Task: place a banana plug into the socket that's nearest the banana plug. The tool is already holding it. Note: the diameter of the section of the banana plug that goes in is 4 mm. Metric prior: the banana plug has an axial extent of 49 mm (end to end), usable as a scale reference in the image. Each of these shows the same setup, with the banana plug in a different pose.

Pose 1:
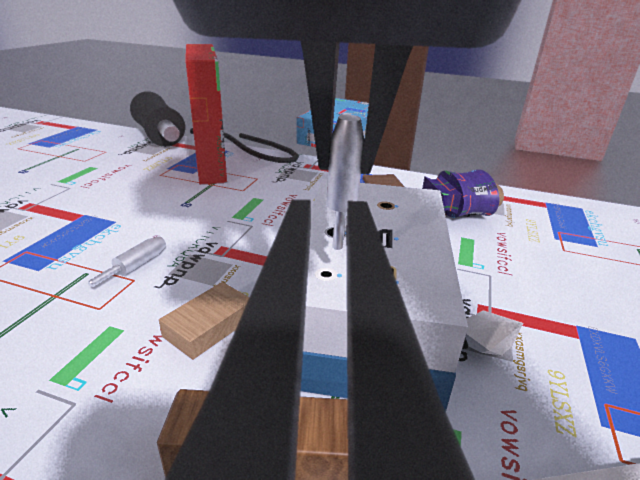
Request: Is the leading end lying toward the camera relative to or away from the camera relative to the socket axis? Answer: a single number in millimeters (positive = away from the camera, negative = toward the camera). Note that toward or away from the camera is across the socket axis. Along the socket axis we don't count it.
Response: -0.2
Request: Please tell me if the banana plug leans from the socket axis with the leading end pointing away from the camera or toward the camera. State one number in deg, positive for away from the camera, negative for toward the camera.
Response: 0
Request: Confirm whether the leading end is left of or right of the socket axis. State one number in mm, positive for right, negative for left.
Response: 3.6
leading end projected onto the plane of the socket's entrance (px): [335, 275]

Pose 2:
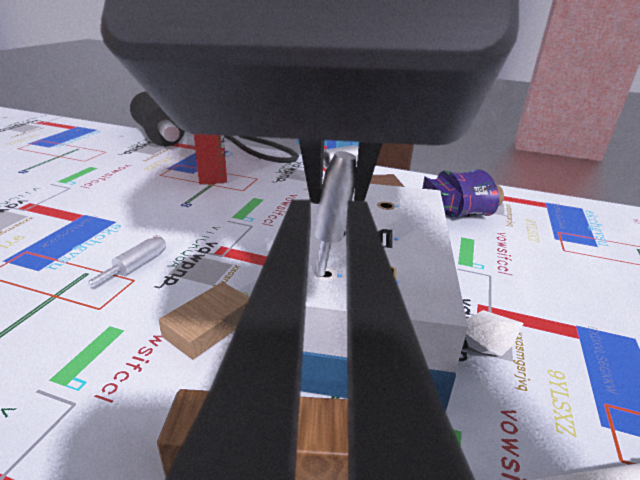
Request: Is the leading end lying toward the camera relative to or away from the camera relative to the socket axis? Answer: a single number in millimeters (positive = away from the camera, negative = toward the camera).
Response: -1.1
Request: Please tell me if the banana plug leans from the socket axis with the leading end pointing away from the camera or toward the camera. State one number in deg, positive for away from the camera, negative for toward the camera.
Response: 0
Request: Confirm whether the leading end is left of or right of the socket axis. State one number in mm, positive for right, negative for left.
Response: -2.6
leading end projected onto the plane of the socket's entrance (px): [319, 275]

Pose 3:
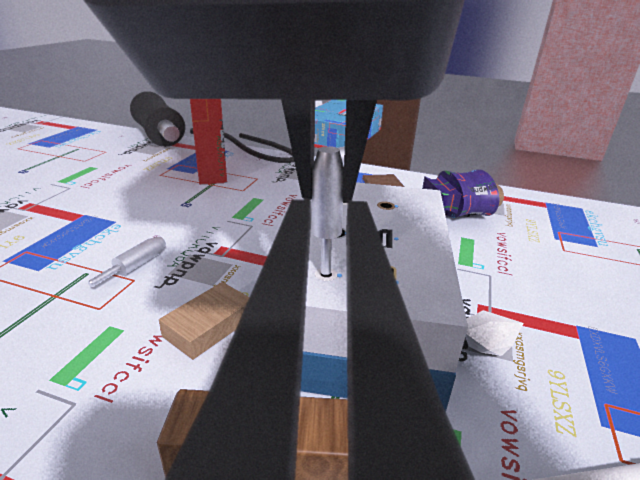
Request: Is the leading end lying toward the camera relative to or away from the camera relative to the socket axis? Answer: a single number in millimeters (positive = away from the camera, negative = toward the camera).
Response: -1.1
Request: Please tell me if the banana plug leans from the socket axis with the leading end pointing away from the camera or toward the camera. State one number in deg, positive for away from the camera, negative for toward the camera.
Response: -2
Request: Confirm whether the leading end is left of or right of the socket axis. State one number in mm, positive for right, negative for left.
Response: -0.2
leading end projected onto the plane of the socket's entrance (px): [325, 275]
